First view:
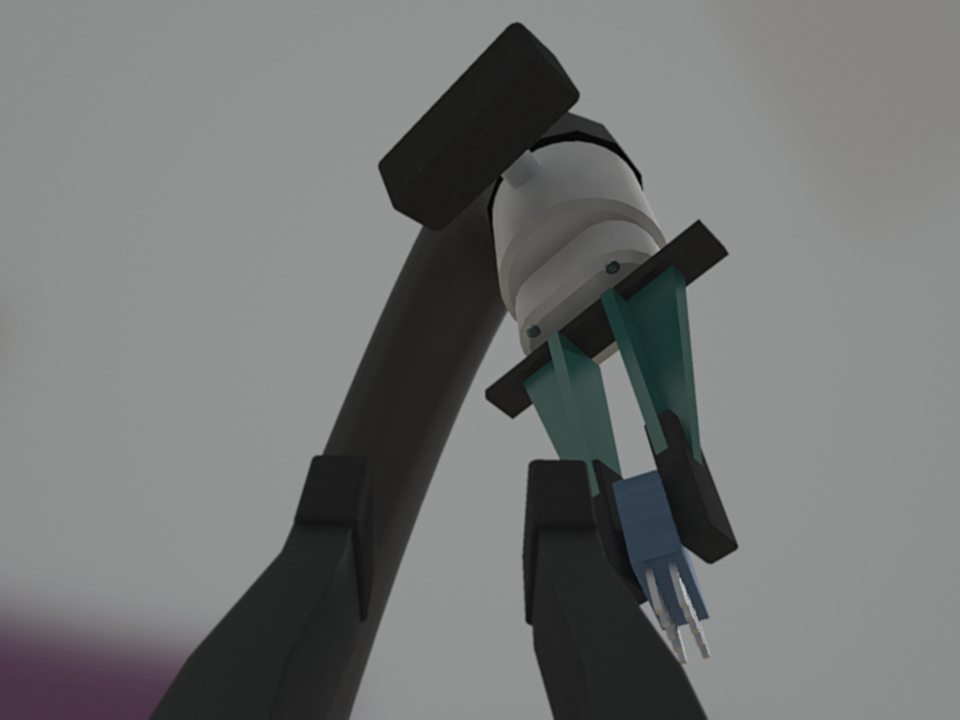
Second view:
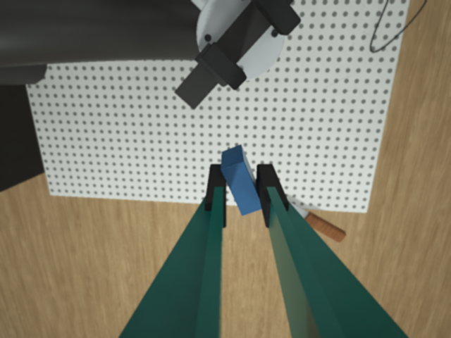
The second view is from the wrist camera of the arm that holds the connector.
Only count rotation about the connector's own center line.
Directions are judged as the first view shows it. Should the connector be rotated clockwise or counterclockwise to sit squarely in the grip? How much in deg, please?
Counterclockwise, 22°

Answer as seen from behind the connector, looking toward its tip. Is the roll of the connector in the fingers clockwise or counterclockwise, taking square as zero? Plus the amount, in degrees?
Counterclockwise, 22°
